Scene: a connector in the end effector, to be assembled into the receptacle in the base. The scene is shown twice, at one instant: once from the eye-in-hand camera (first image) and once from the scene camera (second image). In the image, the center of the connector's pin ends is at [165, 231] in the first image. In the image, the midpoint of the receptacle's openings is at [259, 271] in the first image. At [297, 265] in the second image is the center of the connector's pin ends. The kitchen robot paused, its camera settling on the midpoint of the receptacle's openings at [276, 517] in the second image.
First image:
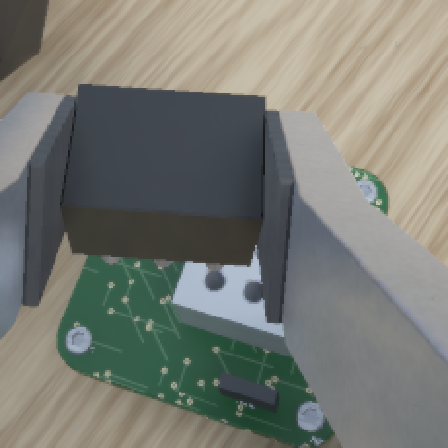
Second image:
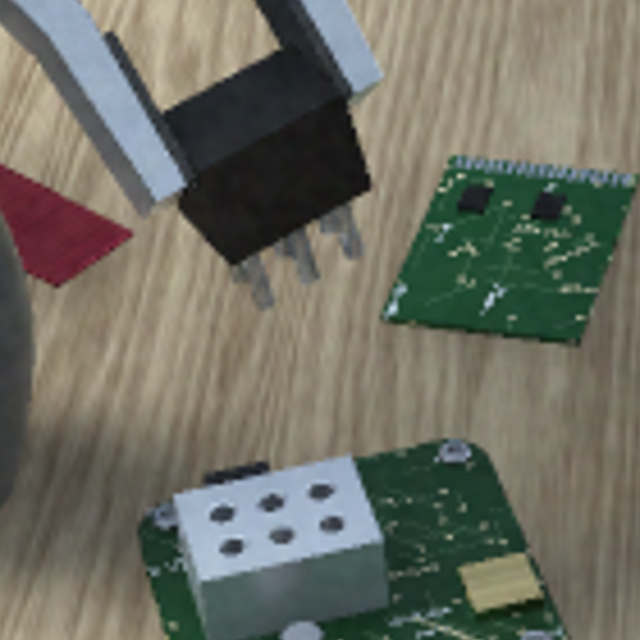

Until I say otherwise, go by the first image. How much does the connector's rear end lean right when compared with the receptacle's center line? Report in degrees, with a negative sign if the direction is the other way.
8.4
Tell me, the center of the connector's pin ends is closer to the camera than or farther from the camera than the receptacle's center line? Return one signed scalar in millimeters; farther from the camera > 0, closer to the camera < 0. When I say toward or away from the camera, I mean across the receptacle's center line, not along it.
-3
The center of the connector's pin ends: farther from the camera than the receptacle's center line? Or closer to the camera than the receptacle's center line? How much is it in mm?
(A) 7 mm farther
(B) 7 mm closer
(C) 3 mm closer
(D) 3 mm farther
C
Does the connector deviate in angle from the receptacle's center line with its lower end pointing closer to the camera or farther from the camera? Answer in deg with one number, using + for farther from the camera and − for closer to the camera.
4.8
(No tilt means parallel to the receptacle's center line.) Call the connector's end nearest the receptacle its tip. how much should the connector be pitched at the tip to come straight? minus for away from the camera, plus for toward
+4.8°
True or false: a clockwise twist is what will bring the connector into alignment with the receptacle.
True
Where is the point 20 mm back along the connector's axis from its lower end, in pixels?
[166, 183]
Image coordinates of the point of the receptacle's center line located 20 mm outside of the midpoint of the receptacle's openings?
[251, 233]
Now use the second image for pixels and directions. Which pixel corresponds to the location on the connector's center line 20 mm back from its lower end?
[265, 166]
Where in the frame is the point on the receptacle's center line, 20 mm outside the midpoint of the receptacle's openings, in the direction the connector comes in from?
[264, 418]
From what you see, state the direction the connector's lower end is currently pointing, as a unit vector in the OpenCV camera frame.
[0.24, 0.80, 0.56]
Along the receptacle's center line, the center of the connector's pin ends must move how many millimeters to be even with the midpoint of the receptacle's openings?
40 mm
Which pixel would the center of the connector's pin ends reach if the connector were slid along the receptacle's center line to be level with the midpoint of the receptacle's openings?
[319, 463]
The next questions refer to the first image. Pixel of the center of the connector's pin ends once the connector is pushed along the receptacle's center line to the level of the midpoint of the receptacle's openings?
[197, 308]
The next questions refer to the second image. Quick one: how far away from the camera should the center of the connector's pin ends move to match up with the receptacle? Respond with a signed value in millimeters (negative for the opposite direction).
-11
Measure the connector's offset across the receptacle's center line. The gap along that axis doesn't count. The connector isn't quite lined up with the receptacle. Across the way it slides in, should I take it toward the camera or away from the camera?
toward
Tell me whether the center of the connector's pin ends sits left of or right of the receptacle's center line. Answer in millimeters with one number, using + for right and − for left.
8
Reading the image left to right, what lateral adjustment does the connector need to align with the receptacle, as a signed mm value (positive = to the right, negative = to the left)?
-8 mm
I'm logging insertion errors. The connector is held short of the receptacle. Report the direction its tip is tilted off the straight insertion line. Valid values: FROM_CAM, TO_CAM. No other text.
FROM_CAM
